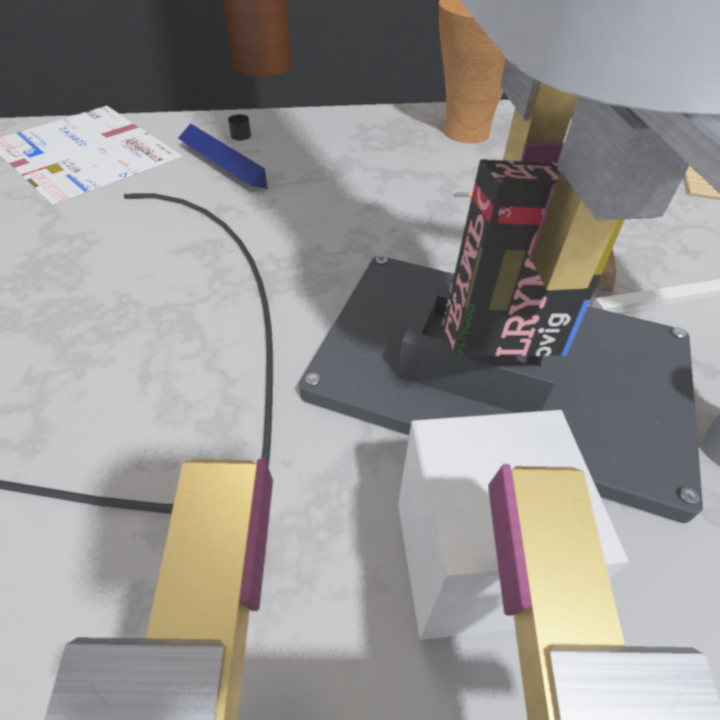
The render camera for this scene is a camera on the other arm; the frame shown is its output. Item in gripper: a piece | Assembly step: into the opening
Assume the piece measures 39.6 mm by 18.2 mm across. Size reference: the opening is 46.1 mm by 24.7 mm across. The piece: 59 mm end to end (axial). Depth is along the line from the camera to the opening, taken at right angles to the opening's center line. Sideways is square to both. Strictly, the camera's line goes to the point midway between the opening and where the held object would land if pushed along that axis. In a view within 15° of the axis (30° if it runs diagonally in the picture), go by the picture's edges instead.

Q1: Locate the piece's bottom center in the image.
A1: (502, 340)
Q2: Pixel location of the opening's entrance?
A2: (485, 328)
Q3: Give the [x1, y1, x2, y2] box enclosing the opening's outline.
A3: [421, 295, 548, 366]
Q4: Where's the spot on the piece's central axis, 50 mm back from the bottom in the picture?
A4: (547, 202)
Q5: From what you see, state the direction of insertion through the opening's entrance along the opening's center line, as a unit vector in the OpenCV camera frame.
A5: [-0.02, 0.66, 0.75]
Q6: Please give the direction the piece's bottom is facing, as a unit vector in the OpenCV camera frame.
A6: [-0.08, 0.77, 0.63]
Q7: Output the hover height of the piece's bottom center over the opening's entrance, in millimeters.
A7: 13.4 mm
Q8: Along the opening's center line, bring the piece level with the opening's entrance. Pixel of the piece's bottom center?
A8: (494, 365)
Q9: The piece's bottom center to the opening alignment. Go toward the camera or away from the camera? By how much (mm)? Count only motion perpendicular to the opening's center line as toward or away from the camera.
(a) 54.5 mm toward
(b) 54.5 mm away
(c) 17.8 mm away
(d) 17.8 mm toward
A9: c
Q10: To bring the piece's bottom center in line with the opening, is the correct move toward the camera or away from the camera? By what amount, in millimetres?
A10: Away, 17.8 mm
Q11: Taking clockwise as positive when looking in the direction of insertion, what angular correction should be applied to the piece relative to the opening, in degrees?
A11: 26°
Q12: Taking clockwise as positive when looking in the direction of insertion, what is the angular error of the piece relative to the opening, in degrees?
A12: -26°
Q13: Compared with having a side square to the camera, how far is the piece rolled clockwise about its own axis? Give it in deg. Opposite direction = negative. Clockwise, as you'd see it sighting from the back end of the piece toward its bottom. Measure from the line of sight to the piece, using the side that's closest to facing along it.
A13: -28
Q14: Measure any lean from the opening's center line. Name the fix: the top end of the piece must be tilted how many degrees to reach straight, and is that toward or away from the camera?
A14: 10 degrees toward the camera
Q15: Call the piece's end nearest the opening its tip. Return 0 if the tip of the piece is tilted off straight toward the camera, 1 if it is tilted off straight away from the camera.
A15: 0
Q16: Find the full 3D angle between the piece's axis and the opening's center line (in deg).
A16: 10°
